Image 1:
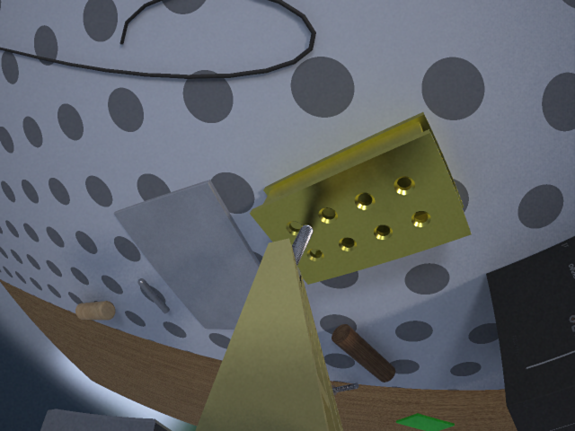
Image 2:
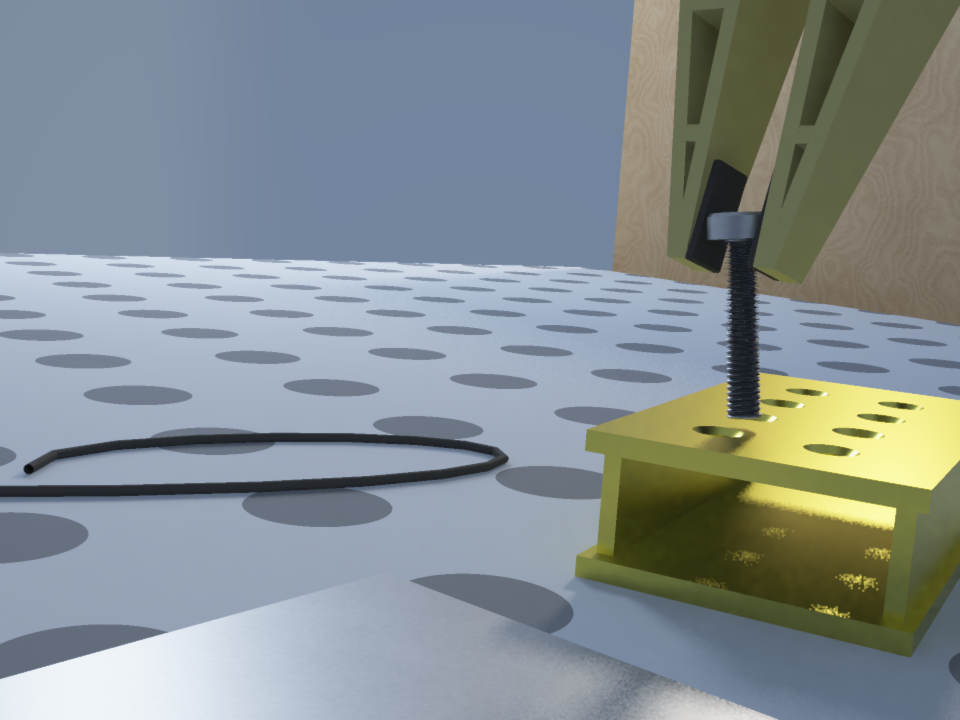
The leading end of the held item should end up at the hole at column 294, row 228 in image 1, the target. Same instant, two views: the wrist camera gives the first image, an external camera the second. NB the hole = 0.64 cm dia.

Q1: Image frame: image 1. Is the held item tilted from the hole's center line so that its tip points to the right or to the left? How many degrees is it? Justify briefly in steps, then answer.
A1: Tip at [307, 230]
10 mm back along its center line: [301, 242]
If it were straight, that would be at [302, 244]
The difference has a component of 1.9 px to the left
At about 2.27 px/mm, that's 1.9 / 2.27 = 0.8 mm
Its rear end leans asin(0.8 / 10) = 5° that way, so its tip points to the right
So: right, 5°

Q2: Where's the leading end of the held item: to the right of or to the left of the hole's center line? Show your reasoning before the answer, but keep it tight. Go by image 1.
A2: Tip at [307, 230], hole at [294, 228]
Gap along the axis ≈ 1.8 mm
Pushed straight in, it lands at [308, 227]
Its miss has a component of 12.0 px to the right
Scale that way ≈ 2.12 px/mm
Offset = 12.0 / 2.12 = 5.7 mm
So: right

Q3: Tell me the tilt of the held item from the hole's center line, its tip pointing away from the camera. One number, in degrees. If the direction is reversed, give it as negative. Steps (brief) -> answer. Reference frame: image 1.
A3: Tip at [307, 230]
10 mm back along its center line: [301, 242]
If it were straight, that would be at [302, 244]
The difference has a component of 1.3 px nearer to the camera
At about 1.64 px/mm, that's 1.3 / 1.64 = 0.8 mm
Its rear end leans asin(0.8 / 10) = 5° that way, so its tip points further from the camera
So: +5

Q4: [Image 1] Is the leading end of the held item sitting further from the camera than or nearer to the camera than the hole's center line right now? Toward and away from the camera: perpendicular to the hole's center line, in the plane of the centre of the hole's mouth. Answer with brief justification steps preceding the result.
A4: Image 1: tip at [307, 230], hole at [294, 228]
Image 2: tip at [744, 417], hole at [718, 431]
Let g be the gap along the axis, d the offset away from image 1's camera, and s the offset to the right in image 1
s ≈ 5.7 mm
In image 1 it looks -1.3 mm out along the axis: 0.67 g + 0.75 d - 0.02 s = -1.3
In image 2 it looks 2.8 mm out along the axis: 0.98 g - 0.17 d + 0.07 s = 2.8
Solving: g = 1.9 mm, d = -3.3 mm
So: nearer
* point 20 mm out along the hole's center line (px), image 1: [283, 257]
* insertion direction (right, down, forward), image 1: [0.26, -0.59, 0.76]
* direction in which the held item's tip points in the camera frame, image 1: [0.32, -0.50, 0.81]
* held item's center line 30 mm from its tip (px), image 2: [741, 239]
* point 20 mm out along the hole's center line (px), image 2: [730, 311]
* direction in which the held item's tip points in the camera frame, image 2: [0.03, 1.00, 0.08]
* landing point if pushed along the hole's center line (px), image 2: [742, 428]
